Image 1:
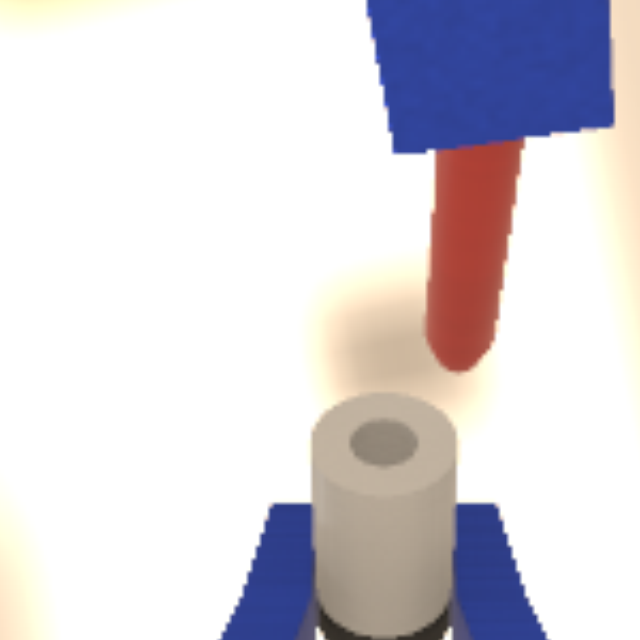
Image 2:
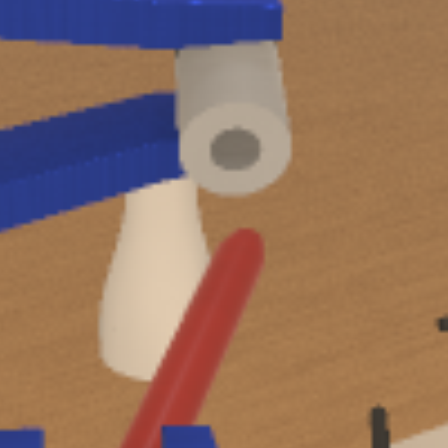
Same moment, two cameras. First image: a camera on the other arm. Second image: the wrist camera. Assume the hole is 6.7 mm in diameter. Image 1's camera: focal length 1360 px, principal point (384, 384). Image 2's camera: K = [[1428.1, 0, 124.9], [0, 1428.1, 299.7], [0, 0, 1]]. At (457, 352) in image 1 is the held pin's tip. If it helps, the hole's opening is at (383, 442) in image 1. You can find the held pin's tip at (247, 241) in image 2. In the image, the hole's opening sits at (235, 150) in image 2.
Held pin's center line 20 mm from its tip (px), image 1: (471, 227)
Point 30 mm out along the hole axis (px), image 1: (383, 184)
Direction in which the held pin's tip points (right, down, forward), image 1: [-0.01, 0.49, 0.87]
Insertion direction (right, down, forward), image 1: [0.00, 0.75, 0.66]
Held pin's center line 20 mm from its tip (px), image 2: (201, 341)
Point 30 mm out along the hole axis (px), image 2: (250, 299)
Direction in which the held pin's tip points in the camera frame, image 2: [0.33, -0.62, 0.71]
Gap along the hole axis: 10 mm
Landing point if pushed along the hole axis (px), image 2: (242, 193)
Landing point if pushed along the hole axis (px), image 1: (454, 433)
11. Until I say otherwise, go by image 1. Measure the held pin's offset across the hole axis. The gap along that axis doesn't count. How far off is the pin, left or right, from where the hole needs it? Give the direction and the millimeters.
7 mm right
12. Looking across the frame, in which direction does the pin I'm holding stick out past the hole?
To the right.
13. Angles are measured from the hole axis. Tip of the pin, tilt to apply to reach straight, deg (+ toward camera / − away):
19°
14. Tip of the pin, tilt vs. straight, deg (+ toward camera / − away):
-19°
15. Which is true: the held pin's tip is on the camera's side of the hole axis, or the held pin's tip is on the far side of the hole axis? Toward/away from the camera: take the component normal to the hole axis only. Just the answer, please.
Far side
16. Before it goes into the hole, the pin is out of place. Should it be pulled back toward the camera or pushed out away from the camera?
Pulled back
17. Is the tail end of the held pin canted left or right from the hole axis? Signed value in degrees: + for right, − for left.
1
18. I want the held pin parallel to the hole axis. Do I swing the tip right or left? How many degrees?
1° right
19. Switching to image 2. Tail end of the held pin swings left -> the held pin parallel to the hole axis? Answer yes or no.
No
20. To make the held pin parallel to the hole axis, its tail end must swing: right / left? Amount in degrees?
19° right
